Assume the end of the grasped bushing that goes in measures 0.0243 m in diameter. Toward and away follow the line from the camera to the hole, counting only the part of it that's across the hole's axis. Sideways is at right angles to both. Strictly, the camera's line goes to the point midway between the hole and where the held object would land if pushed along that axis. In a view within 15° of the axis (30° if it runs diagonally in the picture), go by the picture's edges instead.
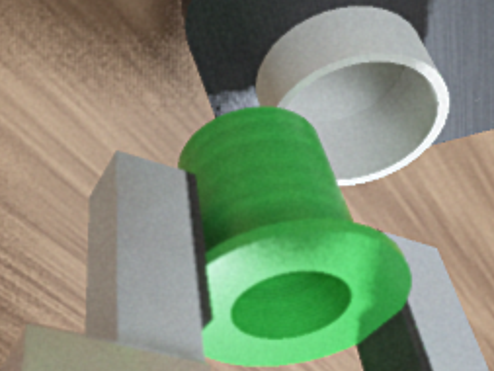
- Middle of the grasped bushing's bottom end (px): [248, 162]
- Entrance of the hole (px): [355, 125]
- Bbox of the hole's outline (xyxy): [276, 61, 438, 180]
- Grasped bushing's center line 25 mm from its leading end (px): [282, 280]
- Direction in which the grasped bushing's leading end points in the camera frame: [-0.05, -0.72, 0.69]
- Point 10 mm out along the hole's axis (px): [372, 168]
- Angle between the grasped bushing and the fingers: 3°
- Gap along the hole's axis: 2.4 mm
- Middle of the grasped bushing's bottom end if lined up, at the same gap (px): [359, 135]
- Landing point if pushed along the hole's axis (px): [246, 152]
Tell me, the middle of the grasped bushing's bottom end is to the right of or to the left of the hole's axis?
Left
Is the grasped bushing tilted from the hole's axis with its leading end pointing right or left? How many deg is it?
Left, 3°
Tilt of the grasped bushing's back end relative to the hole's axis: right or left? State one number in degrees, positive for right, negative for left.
3
